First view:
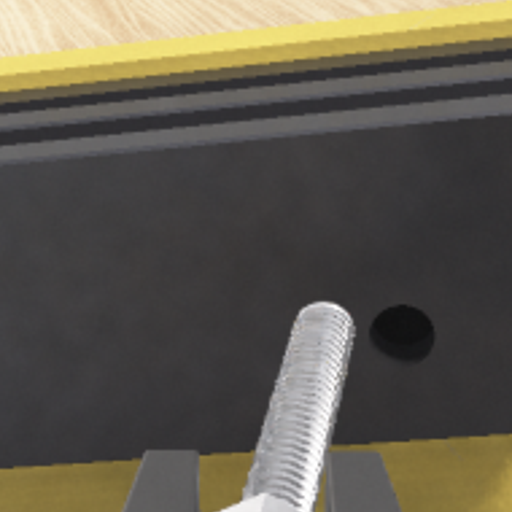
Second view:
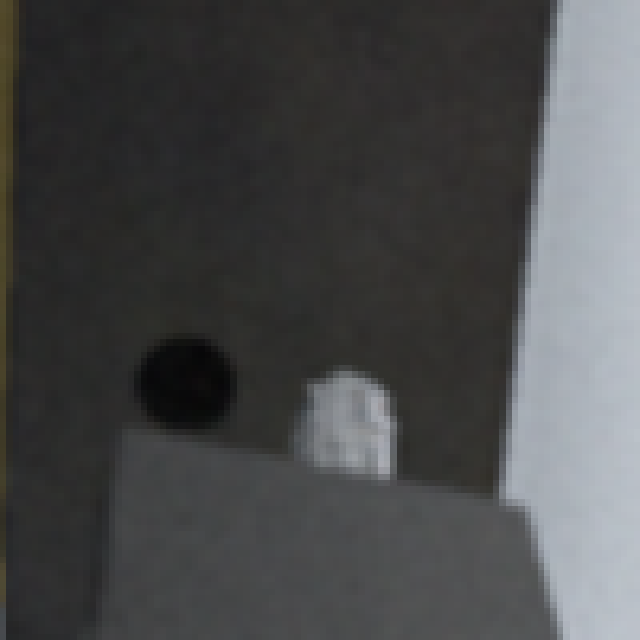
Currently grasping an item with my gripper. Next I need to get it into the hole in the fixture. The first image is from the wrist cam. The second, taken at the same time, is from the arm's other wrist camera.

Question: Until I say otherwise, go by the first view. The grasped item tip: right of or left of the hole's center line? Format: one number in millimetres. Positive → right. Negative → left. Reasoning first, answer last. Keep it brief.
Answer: Tip at x=324, y=329, hole at x=401, y=336
Gap along the axis ≈ 22.3 mm
Pushed straight in, it lands at x=340, y=253
Its miss has a component of 73.1 px left
Scale that way ≈ 9.25 px/mm
Offset = 73.1 / 9.25 = 7.9 mm
=> -7.9
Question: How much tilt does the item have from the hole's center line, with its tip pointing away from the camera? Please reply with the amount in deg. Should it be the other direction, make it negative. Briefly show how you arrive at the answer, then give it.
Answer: Tip at x=324, y=329
30 mm back along its center line: x=282, y=488
If it were straight, that would be at x=295, y=465
The difference has a component of 25.0 px away from the camera
At about 11.13 px/mm, that's 25.0 / 11.13 = 2.2 mm
Its back end leans asin(2.2 / 30) = 4° that way, so its tip points toward the camera
=> -4
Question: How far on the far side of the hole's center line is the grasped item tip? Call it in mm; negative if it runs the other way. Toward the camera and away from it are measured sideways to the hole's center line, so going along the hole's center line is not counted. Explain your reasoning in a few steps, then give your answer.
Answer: The first view: tip at x=324, y=329, hole at x=401, y=336
The second view: tip at x=344, y=419, hole at x=186, y=384
Let g be the gap along the axis, d the offset away from the first view's camera, and s the offset to the right in the first view
s ≈ -7.9 mm
In the first view it looks 0.0 mm out along the axis: 0.36 g + 0.93 d + 0.05 s = 0.0
In the second view it looks 1.6 mm out along the axis: 0.31 g - 0.22 d + 0.92 s = 1.6
Solving: g = 22.7 mm, d = -8.4 mm
=> -8.4
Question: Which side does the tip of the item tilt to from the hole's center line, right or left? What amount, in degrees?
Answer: Right, 1°
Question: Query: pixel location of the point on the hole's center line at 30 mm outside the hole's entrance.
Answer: x=389, y=453
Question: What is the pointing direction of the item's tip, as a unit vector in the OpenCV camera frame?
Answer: [0.15, -0.57, 0.81]
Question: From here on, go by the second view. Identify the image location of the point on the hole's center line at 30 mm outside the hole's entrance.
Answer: x=177, y=541
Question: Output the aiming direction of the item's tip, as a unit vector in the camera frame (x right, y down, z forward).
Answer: [0.06, -0.38, 0.92]
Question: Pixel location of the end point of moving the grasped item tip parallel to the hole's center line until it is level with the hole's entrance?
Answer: x=333, y=315
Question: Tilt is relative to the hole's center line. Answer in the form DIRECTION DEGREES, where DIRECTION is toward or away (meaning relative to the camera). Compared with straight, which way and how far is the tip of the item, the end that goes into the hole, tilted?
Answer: away 3
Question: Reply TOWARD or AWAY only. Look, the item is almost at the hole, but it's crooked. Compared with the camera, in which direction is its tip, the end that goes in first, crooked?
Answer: AWAY
